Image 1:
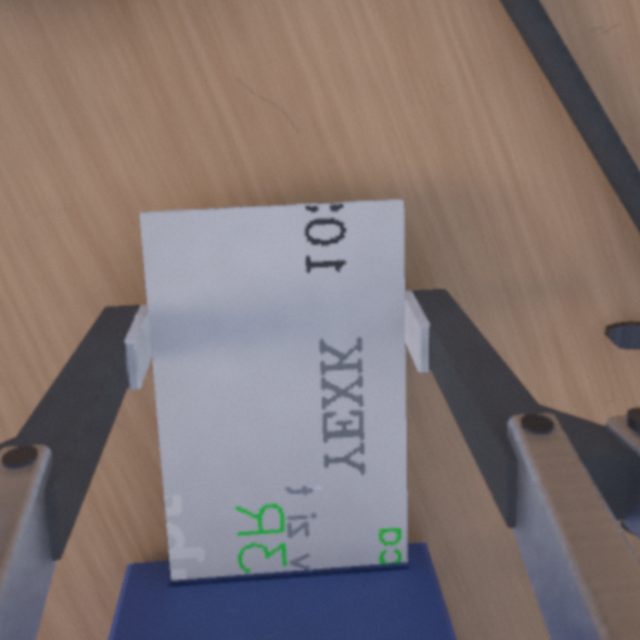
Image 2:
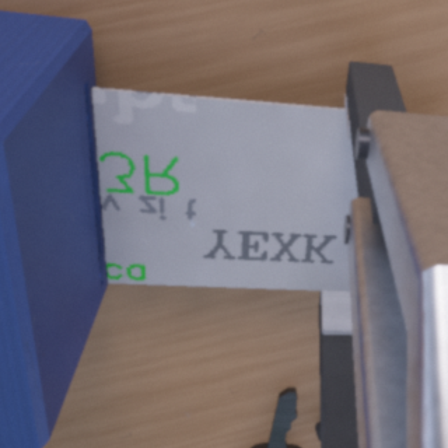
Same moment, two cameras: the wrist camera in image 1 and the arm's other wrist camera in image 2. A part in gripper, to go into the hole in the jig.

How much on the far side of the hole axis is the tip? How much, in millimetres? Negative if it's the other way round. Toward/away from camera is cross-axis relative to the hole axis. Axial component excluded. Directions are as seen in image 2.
-0.1
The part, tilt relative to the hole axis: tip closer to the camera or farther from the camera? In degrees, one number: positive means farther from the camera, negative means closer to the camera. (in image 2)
0
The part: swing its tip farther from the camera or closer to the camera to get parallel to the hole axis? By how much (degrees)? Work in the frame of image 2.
0°
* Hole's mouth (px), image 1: [290, 573]
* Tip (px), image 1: [290, 569]
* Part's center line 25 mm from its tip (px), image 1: [285, 472]
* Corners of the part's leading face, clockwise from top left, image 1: [178, 577], [400, 559], [401, 562], [177, 580]
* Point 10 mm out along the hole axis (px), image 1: [288, 535]
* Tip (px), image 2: [100, 193]
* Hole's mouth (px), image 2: [95, 192]
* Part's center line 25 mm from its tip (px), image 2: [210, 199]
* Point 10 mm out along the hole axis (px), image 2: [140, 194]
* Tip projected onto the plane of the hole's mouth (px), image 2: [94, 192]
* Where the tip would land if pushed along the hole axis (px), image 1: [290, 574]
